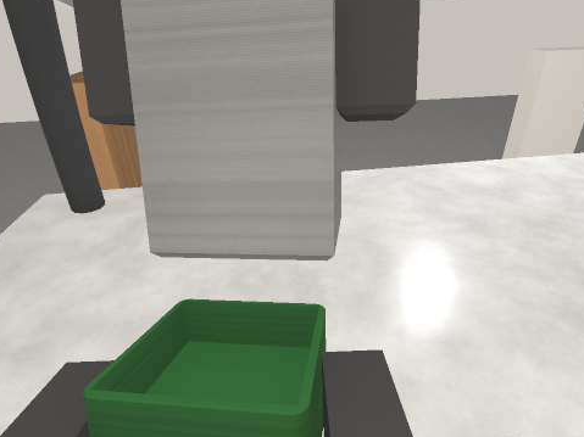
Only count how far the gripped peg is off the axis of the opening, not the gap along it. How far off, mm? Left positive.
-8.2 mm
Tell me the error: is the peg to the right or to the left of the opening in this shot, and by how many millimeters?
To the right, 8.2 millimeters
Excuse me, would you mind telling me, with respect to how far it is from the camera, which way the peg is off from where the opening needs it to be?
Too far from the camera
